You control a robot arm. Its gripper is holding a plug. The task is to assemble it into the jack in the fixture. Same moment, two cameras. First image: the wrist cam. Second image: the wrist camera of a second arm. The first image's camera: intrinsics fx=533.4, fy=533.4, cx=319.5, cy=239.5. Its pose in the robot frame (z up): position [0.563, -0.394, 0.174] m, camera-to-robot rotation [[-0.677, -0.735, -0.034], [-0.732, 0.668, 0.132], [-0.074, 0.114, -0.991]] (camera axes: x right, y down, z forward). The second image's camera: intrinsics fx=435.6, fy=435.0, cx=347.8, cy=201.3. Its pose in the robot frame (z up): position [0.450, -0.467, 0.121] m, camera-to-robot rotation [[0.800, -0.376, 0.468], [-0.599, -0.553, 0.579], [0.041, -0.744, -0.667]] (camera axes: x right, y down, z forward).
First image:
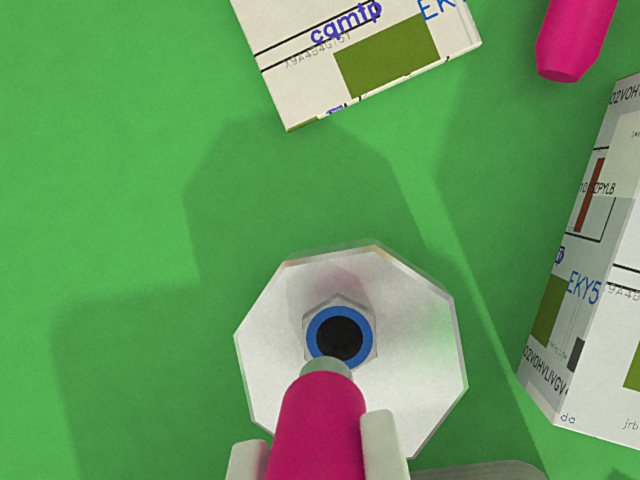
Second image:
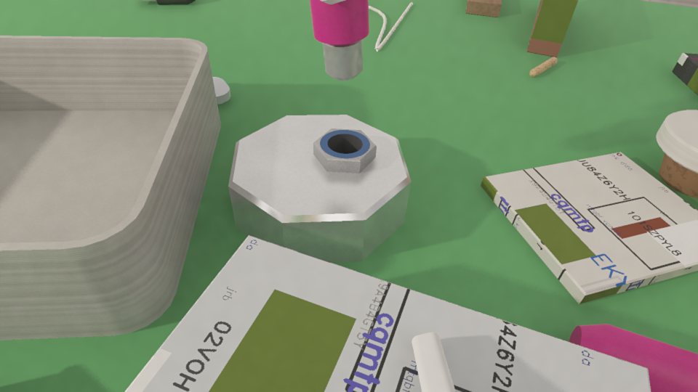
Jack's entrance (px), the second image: [345, 143]
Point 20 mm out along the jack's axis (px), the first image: [336, 363]
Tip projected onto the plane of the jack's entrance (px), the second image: [342, 140]
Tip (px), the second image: [344, 74]
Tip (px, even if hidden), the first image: [326, 377]
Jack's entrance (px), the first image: [339, 338]
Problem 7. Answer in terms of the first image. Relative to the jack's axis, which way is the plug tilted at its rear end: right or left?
Right
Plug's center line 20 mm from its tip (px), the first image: [322, 425]
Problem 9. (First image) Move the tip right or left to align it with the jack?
Right
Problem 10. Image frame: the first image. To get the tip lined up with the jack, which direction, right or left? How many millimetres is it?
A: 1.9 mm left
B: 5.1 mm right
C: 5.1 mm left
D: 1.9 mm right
D
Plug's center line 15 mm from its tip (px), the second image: [341, 29]
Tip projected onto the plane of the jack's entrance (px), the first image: [332, 342]
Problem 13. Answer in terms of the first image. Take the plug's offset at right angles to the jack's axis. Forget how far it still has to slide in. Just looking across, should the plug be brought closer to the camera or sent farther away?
closer
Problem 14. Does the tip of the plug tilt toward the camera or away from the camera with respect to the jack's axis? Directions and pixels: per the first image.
Toward
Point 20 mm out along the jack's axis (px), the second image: [347, 95]
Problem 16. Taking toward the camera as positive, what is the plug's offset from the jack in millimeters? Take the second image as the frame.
-2.2 mm
